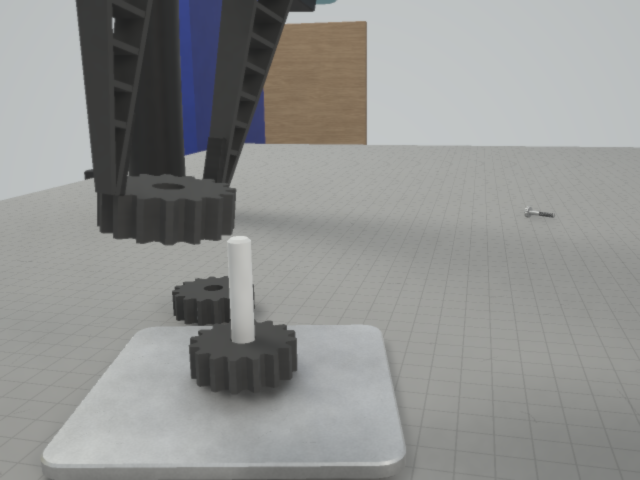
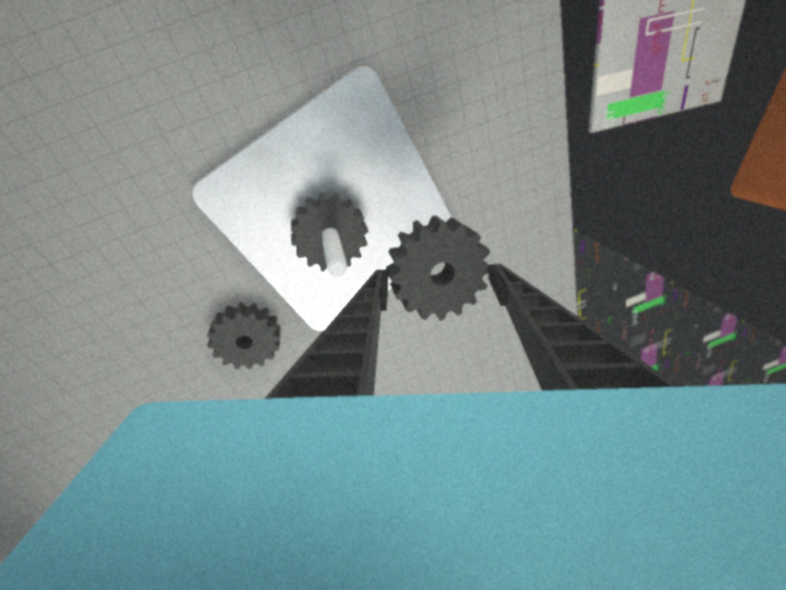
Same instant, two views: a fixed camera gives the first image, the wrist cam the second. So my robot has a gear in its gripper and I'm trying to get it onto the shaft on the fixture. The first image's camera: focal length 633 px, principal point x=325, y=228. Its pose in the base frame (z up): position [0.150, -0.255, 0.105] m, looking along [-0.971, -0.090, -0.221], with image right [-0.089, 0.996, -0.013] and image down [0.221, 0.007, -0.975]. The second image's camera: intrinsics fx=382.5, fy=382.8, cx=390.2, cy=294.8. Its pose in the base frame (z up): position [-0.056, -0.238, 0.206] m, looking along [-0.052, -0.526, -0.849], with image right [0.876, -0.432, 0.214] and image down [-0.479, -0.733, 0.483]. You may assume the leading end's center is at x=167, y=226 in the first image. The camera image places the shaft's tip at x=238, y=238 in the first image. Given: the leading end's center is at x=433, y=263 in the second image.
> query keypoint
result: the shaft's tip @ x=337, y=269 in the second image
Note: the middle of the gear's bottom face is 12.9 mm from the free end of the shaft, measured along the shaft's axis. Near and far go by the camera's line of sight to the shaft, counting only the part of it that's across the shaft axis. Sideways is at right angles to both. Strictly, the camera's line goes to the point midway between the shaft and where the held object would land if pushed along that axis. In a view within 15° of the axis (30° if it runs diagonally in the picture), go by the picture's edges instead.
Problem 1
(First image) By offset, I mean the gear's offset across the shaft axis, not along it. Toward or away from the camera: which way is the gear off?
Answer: Toward the camera
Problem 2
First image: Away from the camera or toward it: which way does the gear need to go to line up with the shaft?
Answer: away
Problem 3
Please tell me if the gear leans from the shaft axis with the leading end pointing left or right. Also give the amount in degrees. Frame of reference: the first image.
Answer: Left, 5.4 degrees
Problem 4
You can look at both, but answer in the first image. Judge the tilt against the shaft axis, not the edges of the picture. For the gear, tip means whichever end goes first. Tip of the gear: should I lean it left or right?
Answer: Right.
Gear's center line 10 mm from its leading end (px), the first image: x=168, y=196
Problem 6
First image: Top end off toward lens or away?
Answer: toward
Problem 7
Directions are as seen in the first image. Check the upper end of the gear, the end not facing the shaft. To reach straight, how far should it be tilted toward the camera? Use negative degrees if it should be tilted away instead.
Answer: -2.6°
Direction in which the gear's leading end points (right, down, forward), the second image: [-0.18, -0.40, 0.90]
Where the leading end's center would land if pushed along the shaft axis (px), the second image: x=424, y=252
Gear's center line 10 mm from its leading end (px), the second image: x=440, y=271
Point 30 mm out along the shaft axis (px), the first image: x=235, y=159
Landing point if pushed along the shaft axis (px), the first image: x=170, y=265
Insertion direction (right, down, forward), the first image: [0.01, 0.98, 0.22]
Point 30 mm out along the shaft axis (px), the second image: x=345, y=302
